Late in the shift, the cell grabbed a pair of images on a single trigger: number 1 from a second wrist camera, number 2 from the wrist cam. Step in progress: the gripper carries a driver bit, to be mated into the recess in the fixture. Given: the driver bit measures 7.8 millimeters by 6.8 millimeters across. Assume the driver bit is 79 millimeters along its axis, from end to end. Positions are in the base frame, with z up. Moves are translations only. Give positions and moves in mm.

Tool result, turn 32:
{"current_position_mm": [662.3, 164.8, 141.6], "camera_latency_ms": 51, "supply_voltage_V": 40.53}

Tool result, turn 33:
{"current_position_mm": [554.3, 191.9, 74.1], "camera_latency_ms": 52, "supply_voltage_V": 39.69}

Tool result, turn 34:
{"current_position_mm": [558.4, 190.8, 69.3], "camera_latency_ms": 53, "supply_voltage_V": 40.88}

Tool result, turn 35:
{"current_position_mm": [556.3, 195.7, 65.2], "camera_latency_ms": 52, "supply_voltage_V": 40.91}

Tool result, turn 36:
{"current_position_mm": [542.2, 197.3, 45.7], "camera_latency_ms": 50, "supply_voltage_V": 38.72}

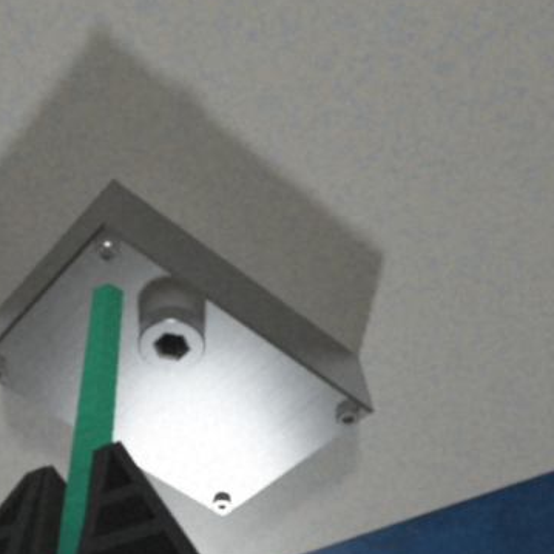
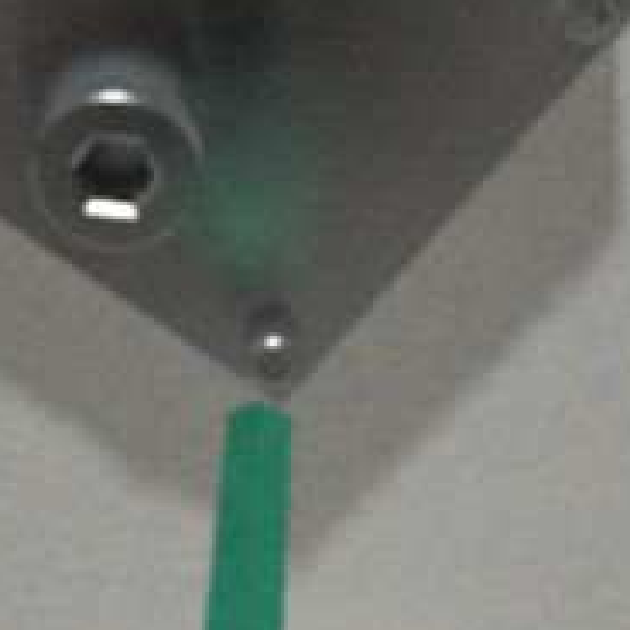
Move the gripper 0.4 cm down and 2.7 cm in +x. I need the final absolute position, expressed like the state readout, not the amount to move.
[569.2, 197.3, 41.7]
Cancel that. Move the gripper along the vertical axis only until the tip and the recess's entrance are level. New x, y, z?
[542.2, 197.3, 34.5]
